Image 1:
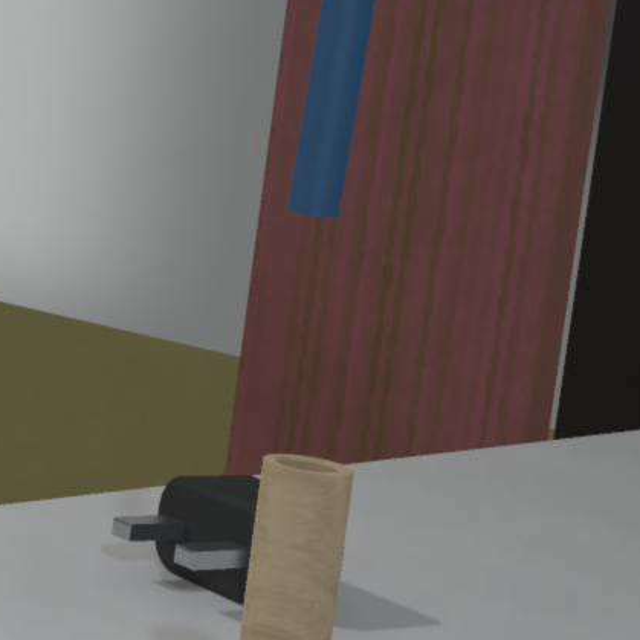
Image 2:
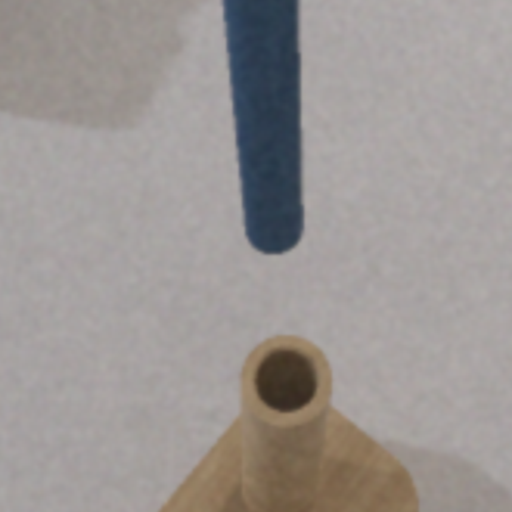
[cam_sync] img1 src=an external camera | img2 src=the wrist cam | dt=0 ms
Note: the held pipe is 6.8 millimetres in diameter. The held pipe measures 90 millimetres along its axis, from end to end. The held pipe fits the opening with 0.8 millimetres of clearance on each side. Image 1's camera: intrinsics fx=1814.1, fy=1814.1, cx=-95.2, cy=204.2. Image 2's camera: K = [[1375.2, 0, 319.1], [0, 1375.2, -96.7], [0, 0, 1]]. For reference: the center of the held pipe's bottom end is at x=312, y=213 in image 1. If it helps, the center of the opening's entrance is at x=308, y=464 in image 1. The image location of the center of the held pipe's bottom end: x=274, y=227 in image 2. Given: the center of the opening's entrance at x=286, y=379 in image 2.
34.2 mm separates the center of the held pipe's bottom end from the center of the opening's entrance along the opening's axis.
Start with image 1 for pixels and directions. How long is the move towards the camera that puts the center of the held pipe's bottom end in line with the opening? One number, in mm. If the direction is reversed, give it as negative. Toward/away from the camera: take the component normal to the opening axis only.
-3.9

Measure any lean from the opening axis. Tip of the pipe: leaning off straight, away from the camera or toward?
Away

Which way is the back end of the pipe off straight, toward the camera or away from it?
Toward the camera, by 2°.

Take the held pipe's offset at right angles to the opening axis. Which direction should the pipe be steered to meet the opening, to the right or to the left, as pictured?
It should be steered to the right.

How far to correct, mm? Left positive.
-3.9 mm
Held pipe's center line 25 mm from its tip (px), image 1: x=344, y=26
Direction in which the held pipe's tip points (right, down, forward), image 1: [-0.14, 0.98, 0.10]
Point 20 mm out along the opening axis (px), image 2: x=290, y=319
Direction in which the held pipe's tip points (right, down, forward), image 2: [0.00, 0.62, 0.79]
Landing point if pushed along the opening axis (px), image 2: x=270, y=341
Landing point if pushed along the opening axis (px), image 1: x=278, y=465

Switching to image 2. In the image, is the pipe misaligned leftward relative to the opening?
Yes
